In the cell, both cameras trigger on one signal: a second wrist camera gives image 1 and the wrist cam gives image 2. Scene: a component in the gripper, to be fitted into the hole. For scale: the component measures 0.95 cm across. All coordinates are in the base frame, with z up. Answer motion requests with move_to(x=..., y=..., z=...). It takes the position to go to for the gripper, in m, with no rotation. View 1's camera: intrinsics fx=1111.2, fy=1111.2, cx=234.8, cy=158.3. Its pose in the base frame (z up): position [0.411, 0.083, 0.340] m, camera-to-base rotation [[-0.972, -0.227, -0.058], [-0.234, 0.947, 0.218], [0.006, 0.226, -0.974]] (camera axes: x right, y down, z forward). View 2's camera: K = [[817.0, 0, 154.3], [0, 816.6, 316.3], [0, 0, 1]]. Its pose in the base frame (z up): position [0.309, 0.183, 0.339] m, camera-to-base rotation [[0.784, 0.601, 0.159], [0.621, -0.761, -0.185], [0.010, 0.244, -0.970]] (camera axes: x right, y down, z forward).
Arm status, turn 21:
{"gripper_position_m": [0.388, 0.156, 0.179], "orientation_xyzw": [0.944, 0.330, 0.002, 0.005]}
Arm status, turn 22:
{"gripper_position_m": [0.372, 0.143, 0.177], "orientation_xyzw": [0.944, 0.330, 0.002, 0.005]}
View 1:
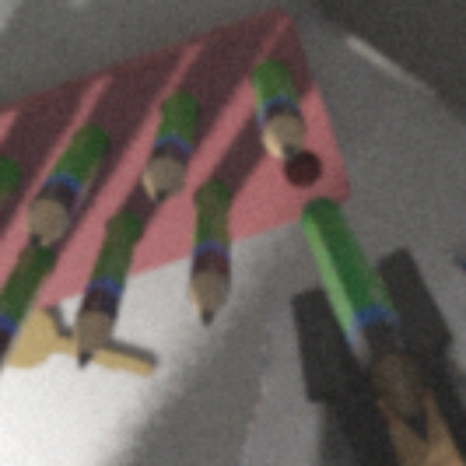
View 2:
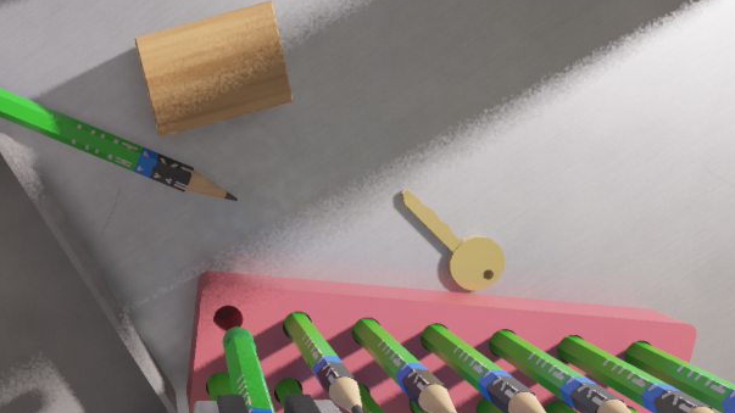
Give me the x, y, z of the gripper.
[0.372, 0.143, 0.177]
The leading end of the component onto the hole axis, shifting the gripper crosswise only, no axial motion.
move_to(x=0.374, y=0.141, z=0.177)
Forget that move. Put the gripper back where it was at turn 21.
move_to(x=0.388, y=0.156, z=0.179)
